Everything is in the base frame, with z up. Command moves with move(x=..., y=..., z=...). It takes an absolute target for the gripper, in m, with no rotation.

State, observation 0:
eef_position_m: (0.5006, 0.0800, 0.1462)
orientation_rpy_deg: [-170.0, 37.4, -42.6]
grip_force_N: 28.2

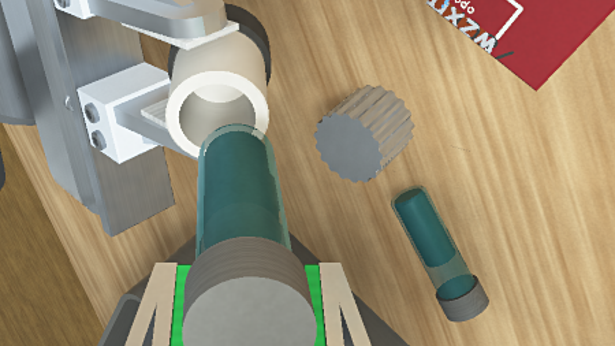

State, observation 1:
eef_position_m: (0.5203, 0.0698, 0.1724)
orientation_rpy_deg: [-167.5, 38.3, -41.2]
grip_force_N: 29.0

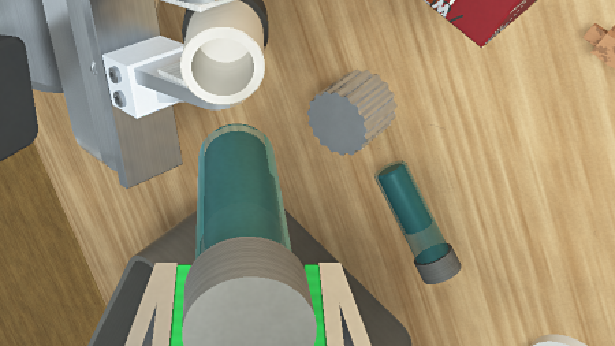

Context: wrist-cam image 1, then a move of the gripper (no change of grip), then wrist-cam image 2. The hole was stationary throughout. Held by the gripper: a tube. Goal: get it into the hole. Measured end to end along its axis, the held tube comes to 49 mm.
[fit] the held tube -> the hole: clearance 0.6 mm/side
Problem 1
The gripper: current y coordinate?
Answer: 0.0698 m

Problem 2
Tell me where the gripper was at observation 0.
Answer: (0.5006, 0.0800, 0.1462)

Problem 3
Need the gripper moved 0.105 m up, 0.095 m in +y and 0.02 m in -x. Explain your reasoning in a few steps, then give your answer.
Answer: Now at (0.5203, 0.0698, 0.1724)
Move by (-0.0200, 0.0950, 0.1050)
x: 0.5203 - 0.0200 = 0.5003
y: 0.0698 + 0.0950 = 0.1648
z: 0.1724 + 0.1050 = 0.2774
Answer: move(x=0.5003, y=0.1648, z=0.2774)
